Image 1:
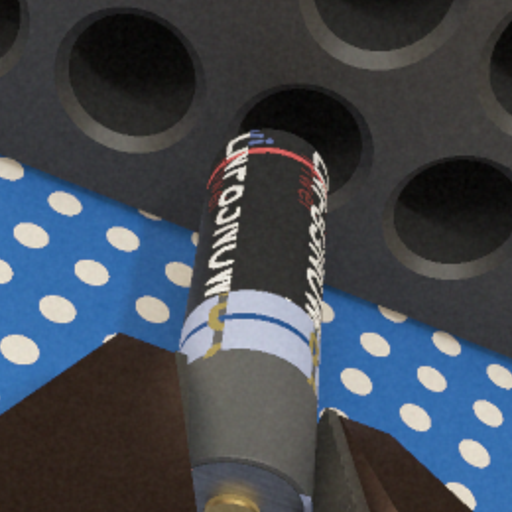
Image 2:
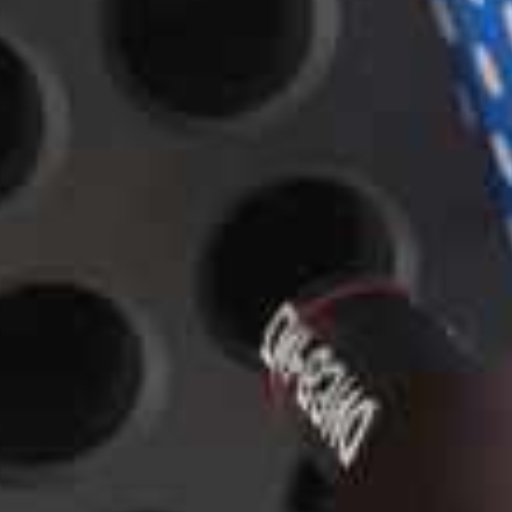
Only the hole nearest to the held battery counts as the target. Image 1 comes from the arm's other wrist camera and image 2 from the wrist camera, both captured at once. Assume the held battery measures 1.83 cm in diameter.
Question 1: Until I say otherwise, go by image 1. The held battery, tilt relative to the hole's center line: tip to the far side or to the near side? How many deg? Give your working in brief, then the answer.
Tip at [268, 181]
50 mm back along its center line: [242, 415]
If it were straight, that would be at [230, 408]
The difference has a component of 5.6 px to the far side
At about 5.73 px/mm, that's 5.6 / 5.73 = 1.0 mm
Its rear end leans asin(1.0 / 50) = 1° that way, so its tip points to the near side
Answer: 1° to the near side
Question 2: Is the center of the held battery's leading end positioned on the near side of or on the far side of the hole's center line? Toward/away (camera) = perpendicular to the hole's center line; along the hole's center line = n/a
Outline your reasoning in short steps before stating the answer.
Image 1: tip at [268, 181], hole at [297, 154]
Image 2: tip at [346, 354], hole at [309, 275]
Let g be the gap along the axis, d the offset away from image 1's camera, and s the offset to the right in image 1
s ≈ -4.0 mm
In image 1 it looks 4.4 mm out along the axis: 0.52 g + 0.85 d + 0.02 s = 4.4
In image 2 it looks -2.3 mm across the axis (right is positive): 1.0 d + 0.04 s = -2.3
Solving: g = 12.1 mm, d = -2.1 mm
Answer: Near side
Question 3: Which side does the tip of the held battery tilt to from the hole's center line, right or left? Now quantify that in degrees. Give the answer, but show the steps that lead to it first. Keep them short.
Tip at [268, 181]
50 mm back along its center line: [242, 415]
If it were straight, that would be at [230, 408]
The difference has a component of 12.9 px right
At about 8.13 px/mm, that's 12.9 / 8.13 = 1.6 mm
Its rear end leans asin(1.6 / 50) = 2° that way, so its tip points left
Answer: 2° left
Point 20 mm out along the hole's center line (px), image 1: [287, 225]
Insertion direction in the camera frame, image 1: [0.15, -0.74, 0.65]
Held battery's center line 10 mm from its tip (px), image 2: [375, 388]
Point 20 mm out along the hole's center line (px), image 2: [365, 341]
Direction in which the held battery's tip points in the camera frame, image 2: [-0.38, -0.30, 0.88]
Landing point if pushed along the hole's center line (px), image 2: [313, 313]
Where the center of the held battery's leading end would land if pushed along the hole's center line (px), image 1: [275, 139]
